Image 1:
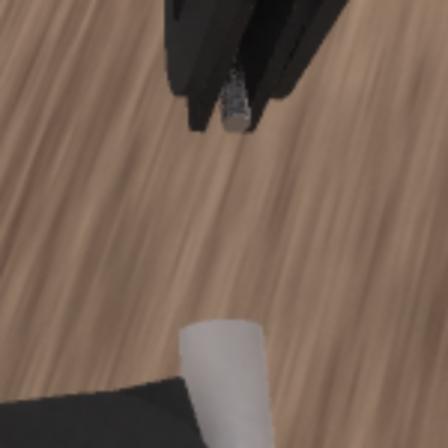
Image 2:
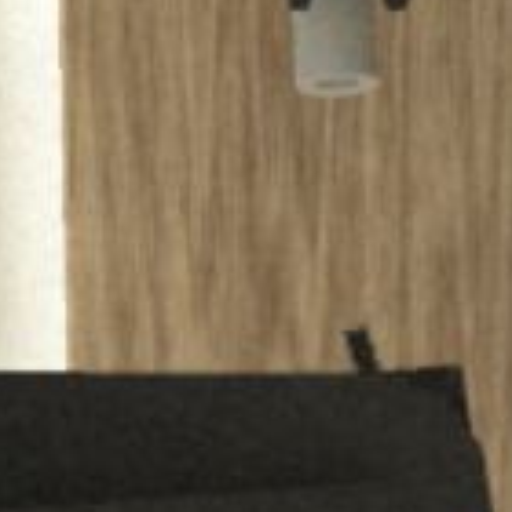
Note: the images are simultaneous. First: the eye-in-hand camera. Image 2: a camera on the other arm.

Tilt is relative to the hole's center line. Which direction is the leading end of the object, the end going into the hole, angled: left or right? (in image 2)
left
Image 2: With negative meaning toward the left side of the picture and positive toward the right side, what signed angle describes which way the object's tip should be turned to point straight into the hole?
+14°
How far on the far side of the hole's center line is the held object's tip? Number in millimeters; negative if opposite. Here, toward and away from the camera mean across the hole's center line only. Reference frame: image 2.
3.8
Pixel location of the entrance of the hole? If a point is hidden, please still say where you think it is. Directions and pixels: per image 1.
[220, 331]
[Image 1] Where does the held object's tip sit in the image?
[236, 124]
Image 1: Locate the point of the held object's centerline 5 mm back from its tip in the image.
[231, 91]
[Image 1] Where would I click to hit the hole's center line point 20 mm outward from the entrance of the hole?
[205, 146]
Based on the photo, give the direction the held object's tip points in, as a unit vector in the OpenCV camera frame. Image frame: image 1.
[-0.07, 0.80, -0.60]
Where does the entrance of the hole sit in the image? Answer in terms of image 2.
[338, 85]
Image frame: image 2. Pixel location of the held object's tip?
[353, 326]
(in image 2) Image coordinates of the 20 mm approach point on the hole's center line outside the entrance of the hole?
[350, 290]
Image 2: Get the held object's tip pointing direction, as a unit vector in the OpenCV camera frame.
[-0.27, -0.95, 0.19]
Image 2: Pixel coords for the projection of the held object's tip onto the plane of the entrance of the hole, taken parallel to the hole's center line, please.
[340, 95]
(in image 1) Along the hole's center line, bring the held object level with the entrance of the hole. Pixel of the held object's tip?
[256, 335]
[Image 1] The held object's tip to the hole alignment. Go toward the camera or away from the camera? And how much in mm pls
Toward, 1.9 mm
